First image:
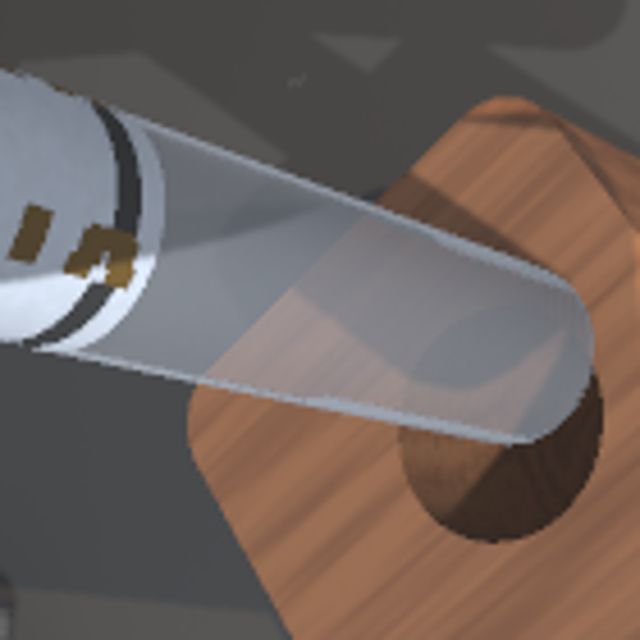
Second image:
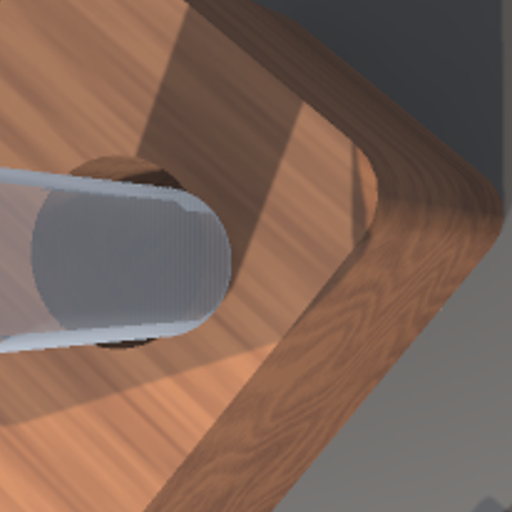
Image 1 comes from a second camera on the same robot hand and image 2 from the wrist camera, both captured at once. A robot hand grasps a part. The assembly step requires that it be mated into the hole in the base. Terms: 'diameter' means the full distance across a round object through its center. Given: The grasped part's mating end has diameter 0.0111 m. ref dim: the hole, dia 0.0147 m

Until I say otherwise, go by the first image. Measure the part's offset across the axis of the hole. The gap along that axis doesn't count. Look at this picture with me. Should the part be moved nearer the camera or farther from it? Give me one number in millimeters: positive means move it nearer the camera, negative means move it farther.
-0.6 mm
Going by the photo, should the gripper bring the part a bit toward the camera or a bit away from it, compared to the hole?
A bit away from the camera, 0.6 mm.
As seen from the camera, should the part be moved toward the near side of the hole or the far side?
far
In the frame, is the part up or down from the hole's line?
It's up from the line in the frame.
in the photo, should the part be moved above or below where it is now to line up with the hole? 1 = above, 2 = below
2
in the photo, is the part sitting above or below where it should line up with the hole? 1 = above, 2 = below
1
